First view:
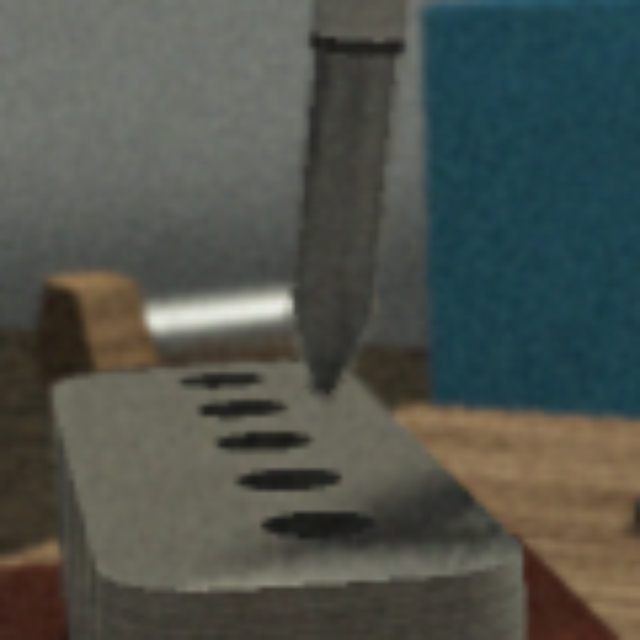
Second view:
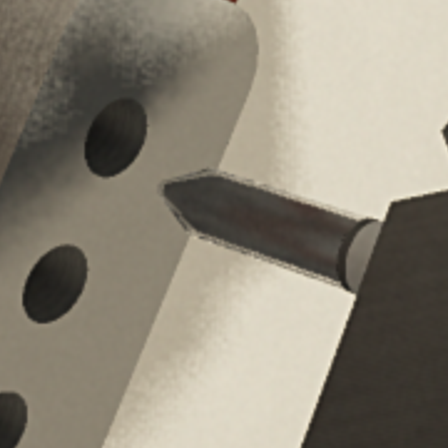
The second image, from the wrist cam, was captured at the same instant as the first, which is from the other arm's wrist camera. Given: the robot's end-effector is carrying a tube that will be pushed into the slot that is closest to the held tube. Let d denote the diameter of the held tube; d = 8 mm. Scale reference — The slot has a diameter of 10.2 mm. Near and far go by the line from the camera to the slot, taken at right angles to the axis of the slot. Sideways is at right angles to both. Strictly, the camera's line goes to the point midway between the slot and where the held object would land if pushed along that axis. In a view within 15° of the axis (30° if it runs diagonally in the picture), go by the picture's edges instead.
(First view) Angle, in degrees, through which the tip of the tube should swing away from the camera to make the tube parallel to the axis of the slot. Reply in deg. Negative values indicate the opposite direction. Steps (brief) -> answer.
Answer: If it were straight, the tube would be seen about 79° from end-on
It's seen about 74° from end-on
Its rear end leans 79 - 74 = 5° closer to the camera, so its tip points farther from the camera
=> -5
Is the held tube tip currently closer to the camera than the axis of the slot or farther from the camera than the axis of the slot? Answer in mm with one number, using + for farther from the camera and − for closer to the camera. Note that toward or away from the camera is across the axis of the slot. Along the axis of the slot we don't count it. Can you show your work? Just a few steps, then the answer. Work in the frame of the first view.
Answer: The first view: tip at [323, 399], slot at [319, 524]
The second view: tip at [163, 188], slot at [116, 137]
Let g be the gap along the axis, d the offset away from the first view's camera, and s the offset to the right in the first view
s ≈ 0.8 mm
In the first view it looks 11.2 mm out along the axis: 0.97 g + 0.23 d = 11.2
In the second view it looks 2.9 mm across the axis (down is positive): 1.0 d - 0.03 s = 2.9
Solving: g = 10.9 mm, d = 2.9 mm
=> 2.9
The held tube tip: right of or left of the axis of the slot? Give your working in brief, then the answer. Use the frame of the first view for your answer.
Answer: Tip at [323, 399], slot at [319, 524]
Gap along the axis ≈ 10.8 mm
Pushed straight in, it lands at [327, 516]
Its miss has a component of 8.6 px right
Scale that way ≈ 11.25 px/mm
Offset = 8.6 / 11.25 = 0.8 mm
=> Right
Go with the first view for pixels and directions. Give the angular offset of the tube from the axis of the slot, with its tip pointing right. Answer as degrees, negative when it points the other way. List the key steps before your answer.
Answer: Tip at [323, 399]
30 mm back along its center line: [354, 67]
If it were straight, that would be at [310, 63]
The difference has a component of 43.7 px right
At about 11.69 px/mm, that's 43.7 / 11.69 = 3.7 mm
Its rear end leans asin(3.7 / 30) = 7° that way, so its tip points left
=> -7
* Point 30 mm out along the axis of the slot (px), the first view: [306, 190]
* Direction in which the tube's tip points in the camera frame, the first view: [-0.04, 0.95, 0.30]
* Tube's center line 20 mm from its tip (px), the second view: [284, 229]
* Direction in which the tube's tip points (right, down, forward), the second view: [-0.72, -0.16, 0.67]
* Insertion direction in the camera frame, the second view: [-0.75, -0.29, 0.60]
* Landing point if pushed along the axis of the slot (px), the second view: [101, 157]
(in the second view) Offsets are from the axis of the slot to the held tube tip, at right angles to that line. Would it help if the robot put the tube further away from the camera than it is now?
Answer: Yes
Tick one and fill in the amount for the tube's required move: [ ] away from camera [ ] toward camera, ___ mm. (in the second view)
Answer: Away from camera, 0.8 mm
